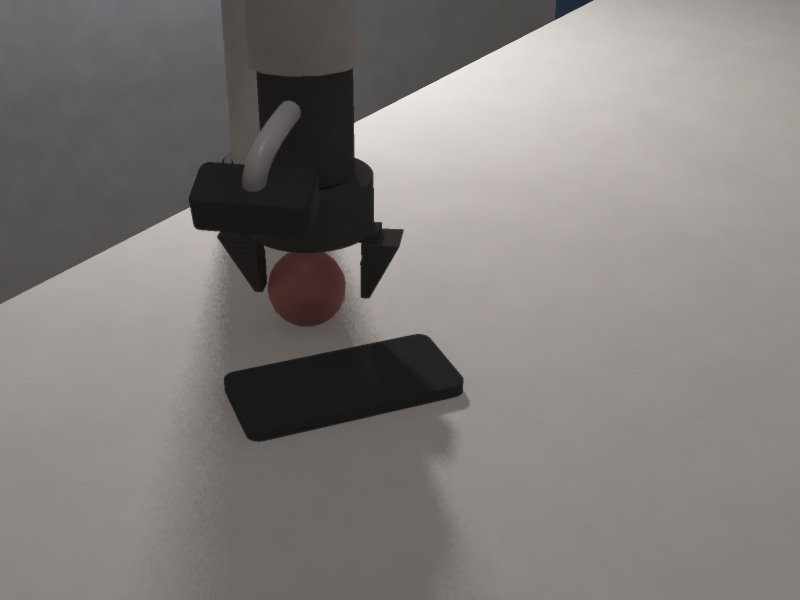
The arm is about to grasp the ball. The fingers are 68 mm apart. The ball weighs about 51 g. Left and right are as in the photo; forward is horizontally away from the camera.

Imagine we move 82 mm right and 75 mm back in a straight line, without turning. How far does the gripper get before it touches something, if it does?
About 1 mm
